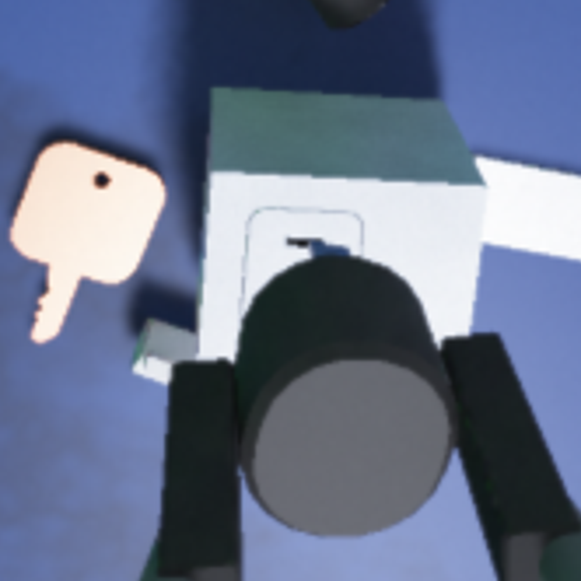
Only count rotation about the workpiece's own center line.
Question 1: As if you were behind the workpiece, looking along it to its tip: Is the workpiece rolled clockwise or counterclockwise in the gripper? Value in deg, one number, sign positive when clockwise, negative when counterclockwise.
17.2
